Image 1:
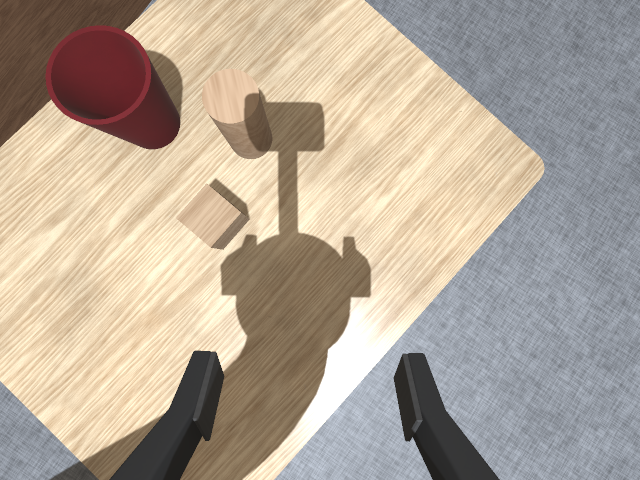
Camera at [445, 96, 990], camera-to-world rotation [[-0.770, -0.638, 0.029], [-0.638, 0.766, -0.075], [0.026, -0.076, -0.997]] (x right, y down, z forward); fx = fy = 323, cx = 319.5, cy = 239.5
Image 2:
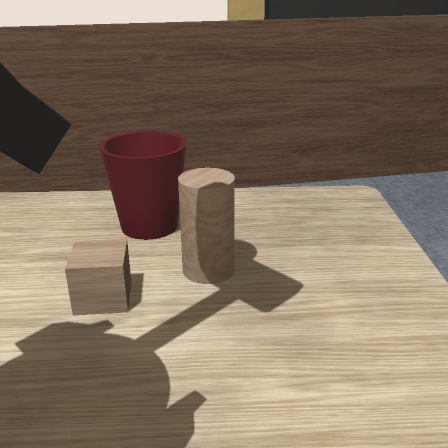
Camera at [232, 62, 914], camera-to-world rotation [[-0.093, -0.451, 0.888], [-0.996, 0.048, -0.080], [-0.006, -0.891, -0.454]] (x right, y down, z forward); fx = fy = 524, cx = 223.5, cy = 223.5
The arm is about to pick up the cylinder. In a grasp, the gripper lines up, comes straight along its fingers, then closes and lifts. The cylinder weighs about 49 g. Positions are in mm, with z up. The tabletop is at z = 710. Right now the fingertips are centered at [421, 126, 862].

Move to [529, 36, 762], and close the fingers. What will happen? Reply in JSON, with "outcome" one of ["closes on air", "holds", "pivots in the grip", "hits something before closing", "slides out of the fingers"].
{"outcome": "hits something before closing"}

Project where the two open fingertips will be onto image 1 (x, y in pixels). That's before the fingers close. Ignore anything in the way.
[229, 126] and [323, 128]
